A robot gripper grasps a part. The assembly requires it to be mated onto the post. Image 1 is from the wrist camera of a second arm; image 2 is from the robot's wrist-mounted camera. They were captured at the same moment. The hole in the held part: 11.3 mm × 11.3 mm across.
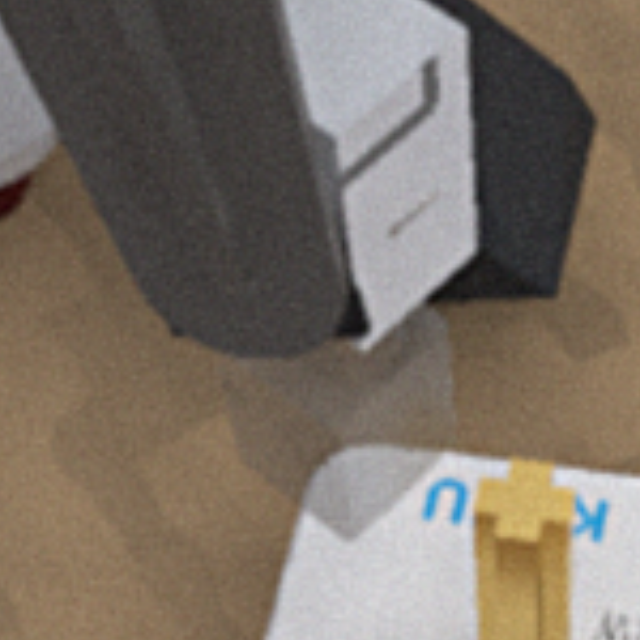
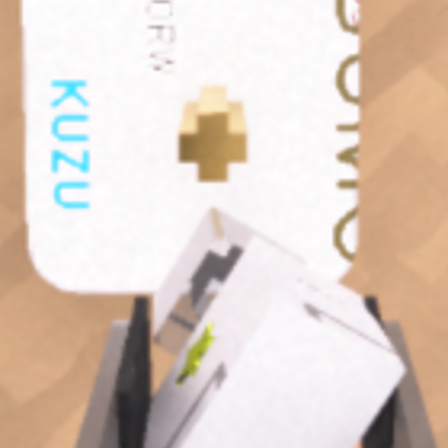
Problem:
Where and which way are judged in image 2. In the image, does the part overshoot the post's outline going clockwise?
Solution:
Yes.
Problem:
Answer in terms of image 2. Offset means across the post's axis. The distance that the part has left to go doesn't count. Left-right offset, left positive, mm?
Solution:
-2.5 mm
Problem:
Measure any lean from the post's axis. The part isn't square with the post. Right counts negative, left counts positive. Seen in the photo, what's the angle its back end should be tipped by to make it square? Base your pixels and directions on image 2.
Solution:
3°
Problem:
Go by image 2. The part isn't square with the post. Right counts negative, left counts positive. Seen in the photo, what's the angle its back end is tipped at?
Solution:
-3°
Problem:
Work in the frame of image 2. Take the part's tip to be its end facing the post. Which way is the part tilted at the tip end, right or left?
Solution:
Left
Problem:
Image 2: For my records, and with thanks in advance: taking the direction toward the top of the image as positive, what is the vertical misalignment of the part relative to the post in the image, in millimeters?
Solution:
-19.0 mm
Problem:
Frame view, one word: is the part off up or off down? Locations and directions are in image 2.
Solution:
down
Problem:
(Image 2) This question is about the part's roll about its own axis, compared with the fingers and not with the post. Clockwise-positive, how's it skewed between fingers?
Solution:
+32°
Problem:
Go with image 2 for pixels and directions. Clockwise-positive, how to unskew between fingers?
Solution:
-32°
